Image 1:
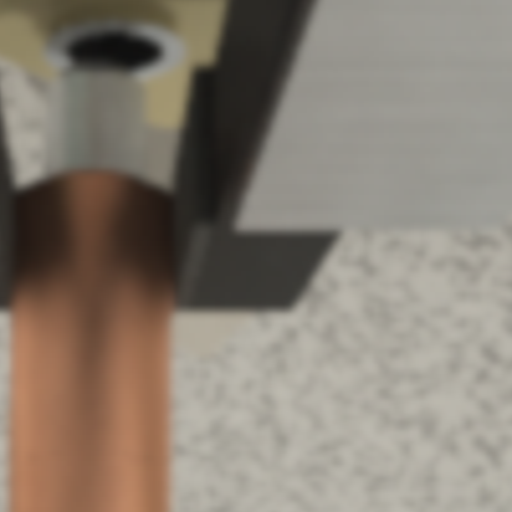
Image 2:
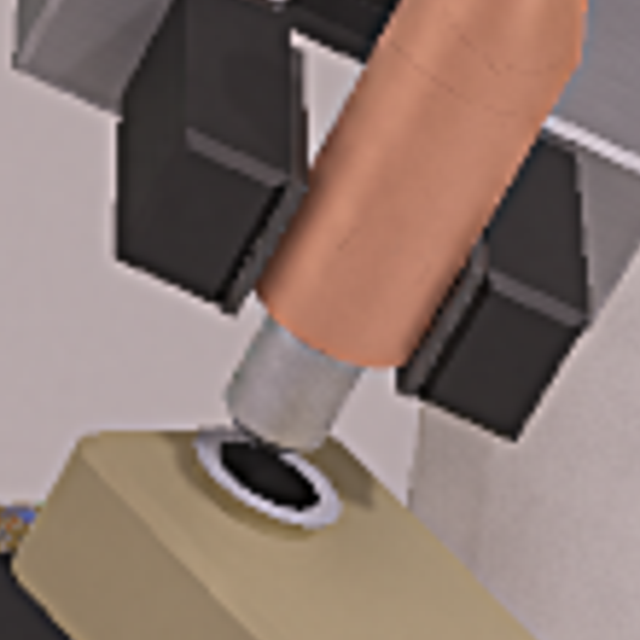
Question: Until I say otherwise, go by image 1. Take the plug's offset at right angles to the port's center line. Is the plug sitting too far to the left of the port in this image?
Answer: Yes
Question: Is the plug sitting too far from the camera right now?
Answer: No
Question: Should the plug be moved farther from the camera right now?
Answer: Yes
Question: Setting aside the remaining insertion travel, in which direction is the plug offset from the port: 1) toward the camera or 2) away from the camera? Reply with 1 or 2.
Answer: 1
